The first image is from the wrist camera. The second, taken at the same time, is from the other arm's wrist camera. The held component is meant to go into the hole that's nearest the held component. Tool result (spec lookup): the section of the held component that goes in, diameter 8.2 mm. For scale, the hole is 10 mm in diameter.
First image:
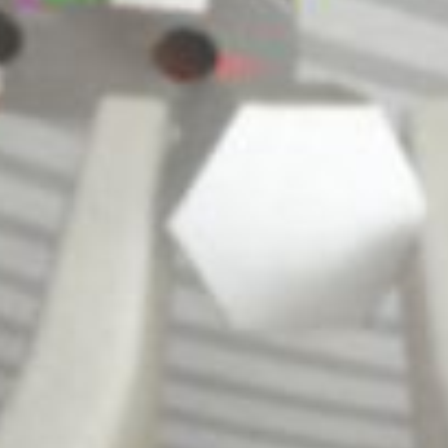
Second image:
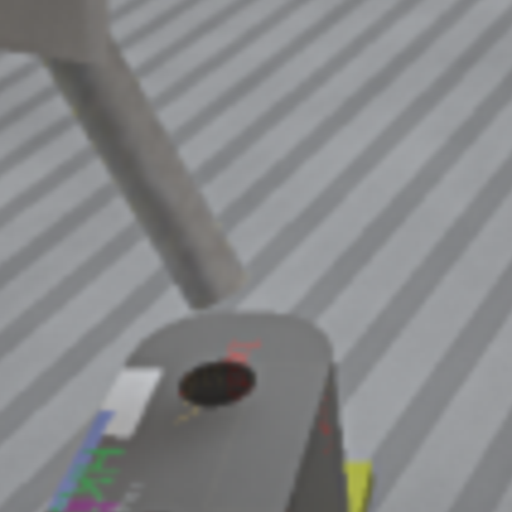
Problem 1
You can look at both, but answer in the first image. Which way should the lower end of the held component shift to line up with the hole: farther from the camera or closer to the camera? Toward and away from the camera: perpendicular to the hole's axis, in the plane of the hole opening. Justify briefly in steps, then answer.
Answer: The first image: tip at [201, 108], hole at [185, 55]
The second image: tip at [220, 293], hole at [217, 383]
Let g be the gap along the axis, d the offset away from the first image's camera, and s the offset to the right in the first image
s ≈ 2.8 mm
In the first image it looks 7.2 mm out along the axis: 0.52 g + 0.85 d - 0.02 s = 7.2
In the second image it looks 10.6 mm out along the axis: 0.82 g - 0.21 d + 0.53 s = 10.6
Solving: g = 11.5 mm, d = 1.5 mm
Answer: Closer
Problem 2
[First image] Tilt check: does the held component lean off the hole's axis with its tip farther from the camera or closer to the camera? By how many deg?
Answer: Farther, 25 deg
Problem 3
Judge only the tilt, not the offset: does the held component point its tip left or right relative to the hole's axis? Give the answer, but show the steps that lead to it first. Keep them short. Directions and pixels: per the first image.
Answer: Tip at [201, 108]
50 mm back along its center line: [283, 198]
If it were straight, that would be at [187, 386]
The difference has a component of 80.0 px right
At about 10.76 px/mm, that's 80.0 / 10.76 = 7.4 mm
Its back end leans asin(7.4 / 50) = 9° that way, so its tip points left
Answer: Left
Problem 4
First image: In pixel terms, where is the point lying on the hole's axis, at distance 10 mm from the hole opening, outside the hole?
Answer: [182, 92]
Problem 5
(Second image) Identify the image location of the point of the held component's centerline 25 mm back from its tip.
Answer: [110, 105]
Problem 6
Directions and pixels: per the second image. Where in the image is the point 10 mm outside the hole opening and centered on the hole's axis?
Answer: [205, 316]
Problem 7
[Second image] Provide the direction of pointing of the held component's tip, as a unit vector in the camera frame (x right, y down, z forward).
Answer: [0.46, 0.81, 0.37]
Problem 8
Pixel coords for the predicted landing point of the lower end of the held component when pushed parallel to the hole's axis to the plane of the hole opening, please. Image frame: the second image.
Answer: [233, 370]
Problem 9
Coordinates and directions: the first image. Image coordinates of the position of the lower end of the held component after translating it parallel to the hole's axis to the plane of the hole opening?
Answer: [203, 65]
